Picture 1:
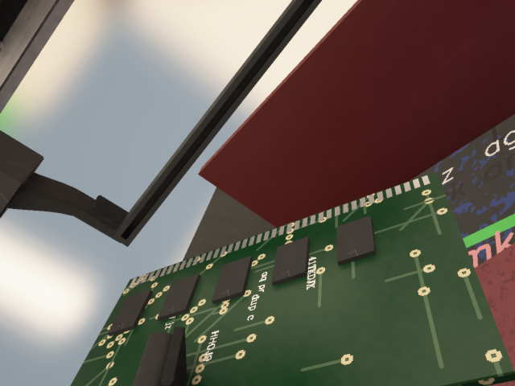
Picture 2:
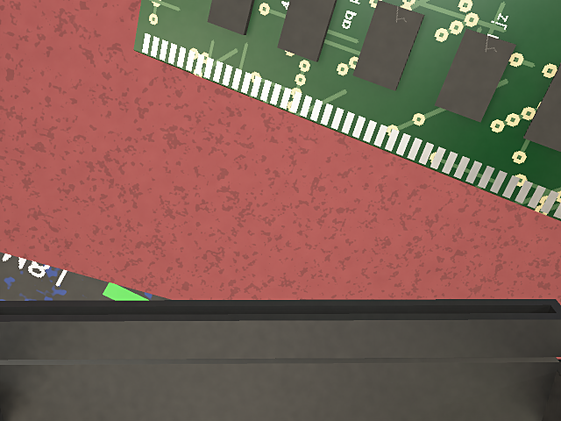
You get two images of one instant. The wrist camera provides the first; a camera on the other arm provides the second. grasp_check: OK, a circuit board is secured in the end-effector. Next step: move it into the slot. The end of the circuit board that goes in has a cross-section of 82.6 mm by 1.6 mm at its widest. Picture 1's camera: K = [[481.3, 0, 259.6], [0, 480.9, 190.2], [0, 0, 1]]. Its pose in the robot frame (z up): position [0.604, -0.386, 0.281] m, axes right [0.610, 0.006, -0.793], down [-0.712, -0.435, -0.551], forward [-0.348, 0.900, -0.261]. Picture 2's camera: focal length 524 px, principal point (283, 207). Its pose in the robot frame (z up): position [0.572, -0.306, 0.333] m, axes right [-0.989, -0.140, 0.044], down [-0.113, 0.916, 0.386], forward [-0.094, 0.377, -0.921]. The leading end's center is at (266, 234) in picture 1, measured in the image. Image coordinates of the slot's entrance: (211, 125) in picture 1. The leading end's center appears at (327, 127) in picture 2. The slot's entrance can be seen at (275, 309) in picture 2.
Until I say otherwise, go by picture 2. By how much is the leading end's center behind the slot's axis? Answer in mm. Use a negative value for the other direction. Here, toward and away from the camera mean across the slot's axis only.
+25.7

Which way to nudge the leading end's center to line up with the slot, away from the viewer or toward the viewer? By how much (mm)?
25.7 mm toward

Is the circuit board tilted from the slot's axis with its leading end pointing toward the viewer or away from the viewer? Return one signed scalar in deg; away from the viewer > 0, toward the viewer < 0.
-1

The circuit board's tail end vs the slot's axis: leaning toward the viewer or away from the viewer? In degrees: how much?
1° away

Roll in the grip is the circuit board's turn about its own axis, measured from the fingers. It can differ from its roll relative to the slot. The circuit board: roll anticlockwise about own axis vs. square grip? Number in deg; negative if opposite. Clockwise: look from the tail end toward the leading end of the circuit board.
+29

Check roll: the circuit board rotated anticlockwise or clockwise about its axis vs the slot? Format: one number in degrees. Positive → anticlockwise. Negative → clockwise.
-24

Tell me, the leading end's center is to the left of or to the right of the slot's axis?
right

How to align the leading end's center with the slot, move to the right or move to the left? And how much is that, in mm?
7.7 mm left

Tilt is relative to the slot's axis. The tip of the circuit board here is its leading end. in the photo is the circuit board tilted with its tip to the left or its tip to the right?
left
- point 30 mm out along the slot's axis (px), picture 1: (202, 150)
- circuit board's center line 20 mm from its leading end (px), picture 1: (254, 289)
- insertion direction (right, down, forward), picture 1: [-0.04, -0.30, 0.95]
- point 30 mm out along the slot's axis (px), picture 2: (275, 110)
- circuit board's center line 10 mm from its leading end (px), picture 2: (346, 71)
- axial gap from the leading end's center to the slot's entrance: 20.3 mm
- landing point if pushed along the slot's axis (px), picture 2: (323, 229)
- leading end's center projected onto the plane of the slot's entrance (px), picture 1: (263, 206)

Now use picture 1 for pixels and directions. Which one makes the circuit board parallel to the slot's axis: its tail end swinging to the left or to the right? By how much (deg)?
10° right

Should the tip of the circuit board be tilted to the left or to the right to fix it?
The tip should be tilted to the left.
